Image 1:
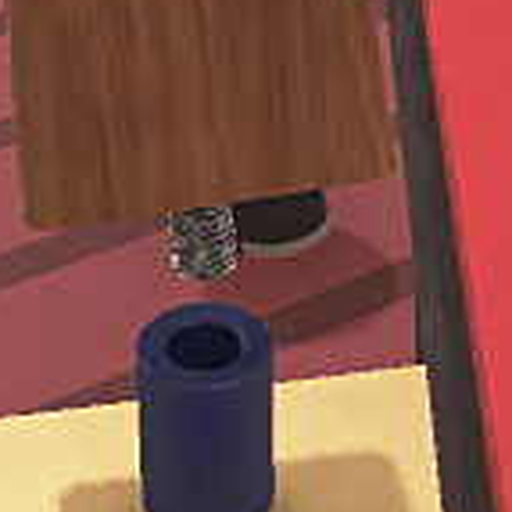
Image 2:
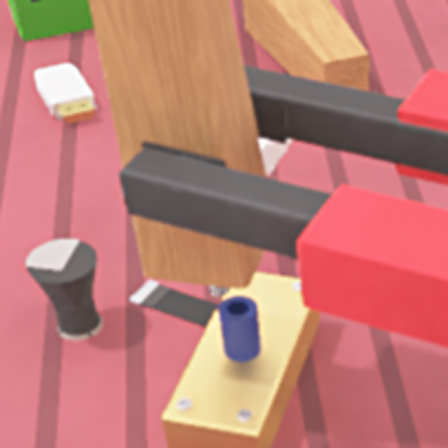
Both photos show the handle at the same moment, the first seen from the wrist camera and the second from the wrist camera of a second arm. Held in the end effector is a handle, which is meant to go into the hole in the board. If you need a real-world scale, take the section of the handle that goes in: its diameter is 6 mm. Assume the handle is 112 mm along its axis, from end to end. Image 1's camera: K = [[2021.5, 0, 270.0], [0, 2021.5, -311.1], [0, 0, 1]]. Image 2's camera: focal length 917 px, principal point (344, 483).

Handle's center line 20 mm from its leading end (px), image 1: (186, 70)
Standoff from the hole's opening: 4.5 mm
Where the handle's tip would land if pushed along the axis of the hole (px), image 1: (206, 304)
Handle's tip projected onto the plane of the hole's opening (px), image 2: (222, 302)
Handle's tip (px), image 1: (205, 263)
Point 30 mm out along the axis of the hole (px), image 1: (194, 51)
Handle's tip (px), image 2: (220, 290)
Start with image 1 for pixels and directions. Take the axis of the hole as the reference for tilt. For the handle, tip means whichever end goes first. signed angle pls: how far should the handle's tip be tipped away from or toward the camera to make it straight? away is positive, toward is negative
+2°
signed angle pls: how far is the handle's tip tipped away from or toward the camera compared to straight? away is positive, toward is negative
-2°
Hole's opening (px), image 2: (237, 307)
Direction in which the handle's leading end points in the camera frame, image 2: [0.05, 0.60, 0.79]
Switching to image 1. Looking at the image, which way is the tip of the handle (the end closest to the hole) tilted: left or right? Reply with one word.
right
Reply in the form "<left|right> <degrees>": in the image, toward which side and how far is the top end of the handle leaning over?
left 3
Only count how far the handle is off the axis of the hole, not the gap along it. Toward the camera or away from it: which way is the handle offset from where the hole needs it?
Away
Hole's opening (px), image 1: (203, 342)
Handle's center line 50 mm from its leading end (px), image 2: (189, 140)
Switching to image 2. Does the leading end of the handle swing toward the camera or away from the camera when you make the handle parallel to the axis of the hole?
Toward
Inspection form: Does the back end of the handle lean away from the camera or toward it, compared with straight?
The back end leans 2° toward the camera.
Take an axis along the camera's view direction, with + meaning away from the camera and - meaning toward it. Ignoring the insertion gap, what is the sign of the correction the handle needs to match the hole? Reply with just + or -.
-
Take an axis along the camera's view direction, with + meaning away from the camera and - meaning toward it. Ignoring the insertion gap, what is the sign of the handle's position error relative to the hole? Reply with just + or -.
+
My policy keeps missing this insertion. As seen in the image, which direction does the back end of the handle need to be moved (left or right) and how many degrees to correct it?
Right, 4 degrees
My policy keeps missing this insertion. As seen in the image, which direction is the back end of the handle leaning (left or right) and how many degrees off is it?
Left, 4 degrees
